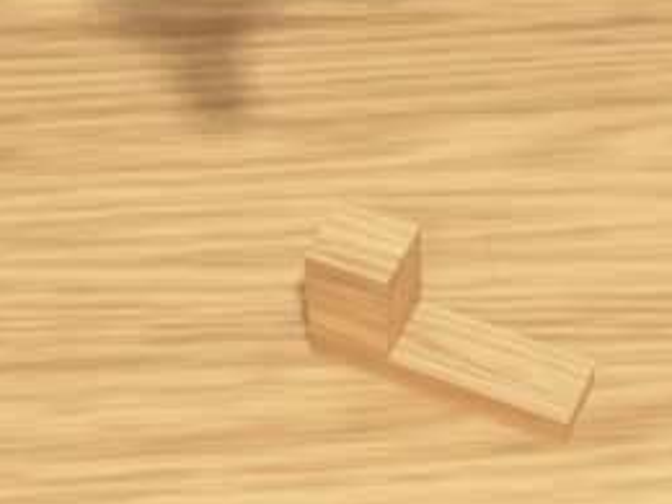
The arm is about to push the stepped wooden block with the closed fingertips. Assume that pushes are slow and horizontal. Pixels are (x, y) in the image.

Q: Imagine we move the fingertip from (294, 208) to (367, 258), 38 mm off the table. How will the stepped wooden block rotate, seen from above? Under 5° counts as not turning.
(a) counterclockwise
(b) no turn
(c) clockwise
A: b
